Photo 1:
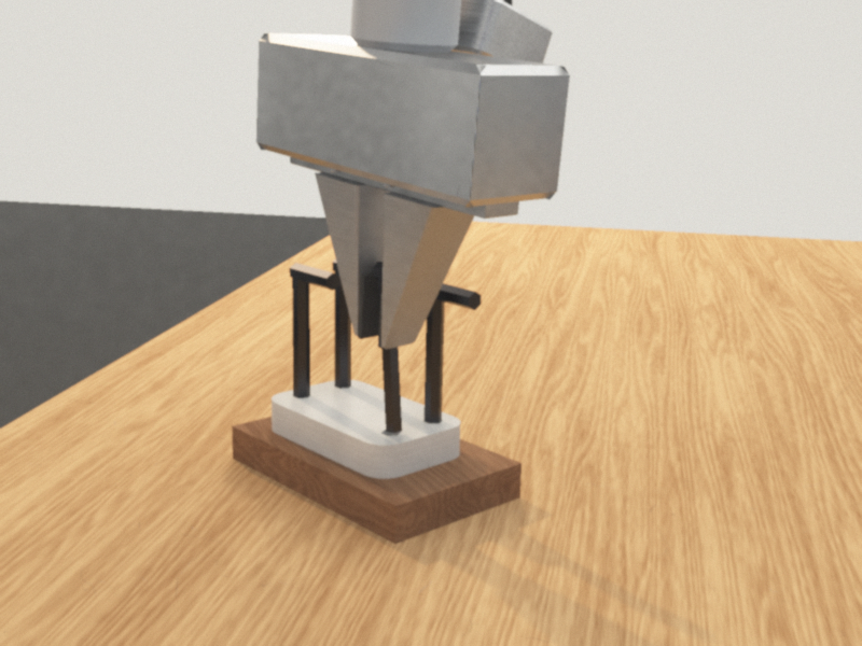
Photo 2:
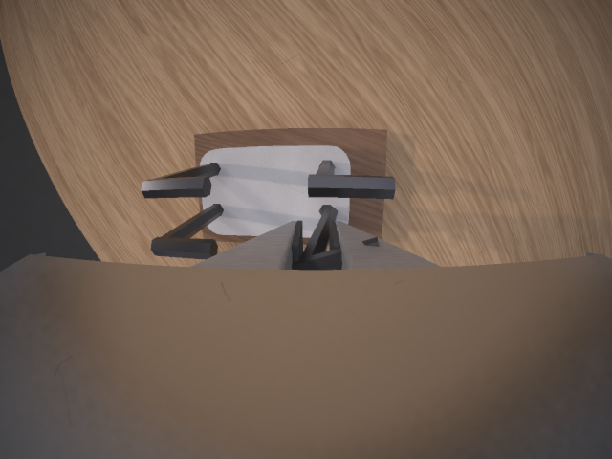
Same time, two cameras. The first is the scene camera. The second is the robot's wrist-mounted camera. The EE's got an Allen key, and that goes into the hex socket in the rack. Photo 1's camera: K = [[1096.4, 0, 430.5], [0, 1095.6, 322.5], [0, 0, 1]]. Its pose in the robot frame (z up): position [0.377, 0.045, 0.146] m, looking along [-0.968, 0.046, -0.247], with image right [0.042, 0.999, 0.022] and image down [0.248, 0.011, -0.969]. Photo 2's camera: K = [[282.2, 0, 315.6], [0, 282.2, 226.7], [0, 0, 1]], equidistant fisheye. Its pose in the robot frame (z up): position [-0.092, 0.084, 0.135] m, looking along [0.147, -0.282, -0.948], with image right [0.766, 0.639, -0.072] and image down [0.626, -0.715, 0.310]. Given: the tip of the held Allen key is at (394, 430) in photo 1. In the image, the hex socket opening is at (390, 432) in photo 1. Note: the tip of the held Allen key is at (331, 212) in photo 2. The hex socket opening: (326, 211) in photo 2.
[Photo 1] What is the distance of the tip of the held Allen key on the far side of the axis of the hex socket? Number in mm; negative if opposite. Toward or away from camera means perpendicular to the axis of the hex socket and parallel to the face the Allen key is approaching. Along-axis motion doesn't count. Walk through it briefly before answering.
Photo 1: tip at (394, 430), hex socket at (390, 432)
Photo 2: tip at (331, 212), hex socket at (326, 211)
Let g be the gap along the axis, d the offset away from photo 1's camera, and s the offset to the right in photo 1
s ≈ 1.4 mm
In photo 1 it looks 0.8 mm out along the axis: 0.94 g + 0.34 d = 0.8
In photo 2 it looks 2.6 mm across the axis (right is positive): -0.83 d + 0.55 s = 2.6
Solving: g = 1.6 mm, d = -2.2 mm
Final answer: -2.2

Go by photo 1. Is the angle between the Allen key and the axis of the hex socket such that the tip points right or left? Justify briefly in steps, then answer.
Tip at (394, 430)
30 mm back along its center line: (390, 362)
If it were straight, that would be at (395, 363)
The difference has a component of 4.3 px left
At about 2.36 px/mm, that's 4.3 / 2.36 = 1.8 mm
Its back end leans asin(1.8 / 30) = 3° that way, so its tip points right
Final answer: right

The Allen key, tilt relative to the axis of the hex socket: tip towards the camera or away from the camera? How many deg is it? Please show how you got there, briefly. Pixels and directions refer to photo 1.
If it were straight, the Allen key would be seen about 70° from end-on
It's seen about 74° from end-on
Its back end leans 74 - 70 = 4° away from the camera, so its tip points towards the camera
Final answer: 4 deg towards

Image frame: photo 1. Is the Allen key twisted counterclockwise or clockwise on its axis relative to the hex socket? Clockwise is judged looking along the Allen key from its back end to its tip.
counterclockwise
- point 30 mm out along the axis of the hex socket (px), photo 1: (391, 366)
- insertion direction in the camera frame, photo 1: [-0.02, 0.97, 0.25]
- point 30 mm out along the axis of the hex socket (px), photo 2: (324, 228)
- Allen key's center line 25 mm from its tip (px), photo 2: (325, 226)
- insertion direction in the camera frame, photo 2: [0.07, -0.31, 0.95]
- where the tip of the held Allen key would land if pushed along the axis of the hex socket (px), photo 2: (331, 212)
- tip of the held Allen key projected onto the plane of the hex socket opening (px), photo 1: (394, 434)

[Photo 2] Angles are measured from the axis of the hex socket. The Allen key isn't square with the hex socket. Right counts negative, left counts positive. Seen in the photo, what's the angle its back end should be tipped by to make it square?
-5°

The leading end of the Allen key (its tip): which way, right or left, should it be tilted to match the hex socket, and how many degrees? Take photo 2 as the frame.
Left, 5°

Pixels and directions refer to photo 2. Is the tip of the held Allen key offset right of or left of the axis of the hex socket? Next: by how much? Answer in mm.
2.6 mm right

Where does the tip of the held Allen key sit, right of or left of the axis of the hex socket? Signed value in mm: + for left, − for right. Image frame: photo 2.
-2.6
